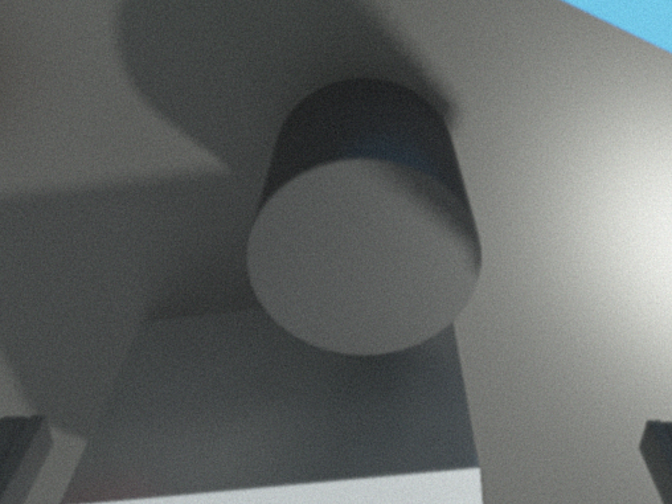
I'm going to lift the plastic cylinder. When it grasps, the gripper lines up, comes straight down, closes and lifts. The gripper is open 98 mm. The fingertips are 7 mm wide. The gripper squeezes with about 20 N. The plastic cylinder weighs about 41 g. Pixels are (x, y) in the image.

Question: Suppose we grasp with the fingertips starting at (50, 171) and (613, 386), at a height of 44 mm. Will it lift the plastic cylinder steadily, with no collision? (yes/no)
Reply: no
